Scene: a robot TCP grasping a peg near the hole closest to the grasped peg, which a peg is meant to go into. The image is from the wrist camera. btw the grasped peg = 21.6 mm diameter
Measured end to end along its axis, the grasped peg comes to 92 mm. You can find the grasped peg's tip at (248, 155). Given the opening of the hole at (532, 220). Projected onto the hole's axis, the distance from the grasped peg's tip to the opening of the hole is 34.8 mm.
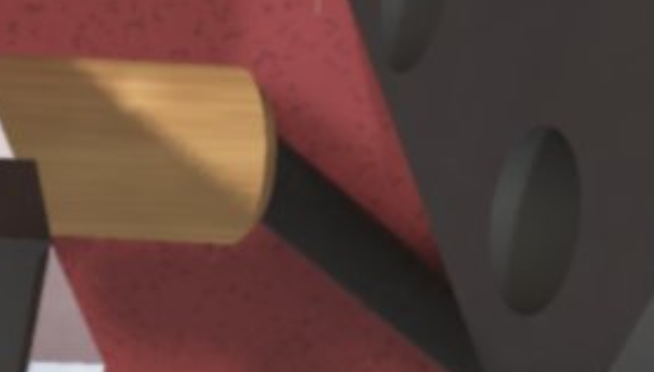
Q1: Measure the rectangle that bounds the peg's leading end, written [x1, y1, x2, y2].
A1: [224, 84, 276, 227]
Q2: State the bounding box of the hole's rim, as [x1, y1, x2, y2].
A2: [489, 125, 581, 315]
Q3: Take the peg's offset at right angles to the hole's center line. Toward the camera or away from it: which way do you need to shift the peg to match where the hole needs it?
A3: Away
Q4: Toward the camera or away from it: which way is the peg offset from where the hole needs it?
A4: Toward
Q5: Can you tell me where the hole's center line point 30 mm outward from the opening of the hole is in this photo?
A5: (279, 186)
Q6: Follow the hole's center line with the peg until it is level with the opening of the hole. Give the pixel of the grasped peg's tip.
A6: (545, 194)
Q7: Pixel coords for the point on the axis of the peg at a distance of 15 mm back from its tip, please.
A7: (127, 149)
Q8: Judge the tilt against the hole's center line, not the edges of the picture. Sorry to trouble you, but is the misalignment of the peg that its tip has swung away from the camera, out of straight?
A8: Yes
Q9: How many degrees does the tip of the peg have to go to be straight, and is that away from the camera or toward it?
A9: 8°, toward the camera
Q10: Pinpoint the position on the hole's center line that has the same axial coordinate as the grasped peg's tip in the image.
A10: (240, 181)
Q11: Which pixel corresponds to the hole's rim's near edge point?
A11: (579, 227)
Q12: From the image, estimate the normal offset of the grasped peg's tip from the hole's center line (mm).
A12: 4.2
